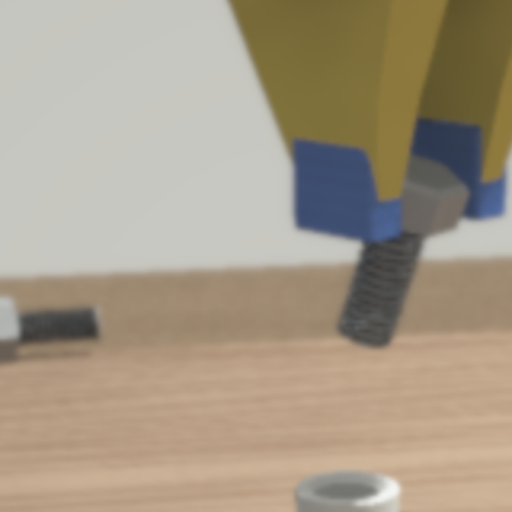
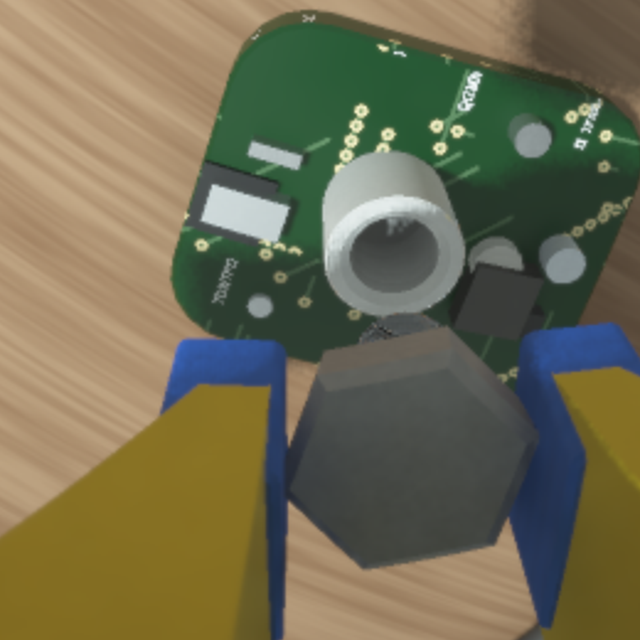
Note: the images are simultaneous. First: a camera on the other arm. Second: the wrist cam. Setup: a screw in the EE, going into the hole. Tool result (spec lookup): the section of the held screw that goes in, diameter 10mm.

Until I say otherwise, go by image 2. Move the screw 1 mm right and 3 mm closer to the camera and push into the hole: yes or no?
No. That move goes the wrong way. Tilt the screw's back end 19° farther from the camera, pivoting on its tip. Move the screw 1 mm right and 3 mm farther from the camera. Then push it straight in.
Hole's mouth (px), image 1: (346, 486)
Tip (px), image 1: (363, 335)
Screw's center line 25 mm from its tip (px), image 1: (408, 197)
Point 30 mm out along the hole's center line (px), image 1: (345, 314)
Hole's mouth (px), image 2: (395, 260)
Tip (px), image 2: (404, 357)
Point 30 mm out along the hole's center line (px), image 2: (422, 397)
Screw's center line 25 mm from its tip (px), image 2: (407, 446)
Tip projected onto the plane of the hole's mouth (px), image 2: (384, 241)
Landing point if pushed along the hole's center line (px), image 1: (364, 487)
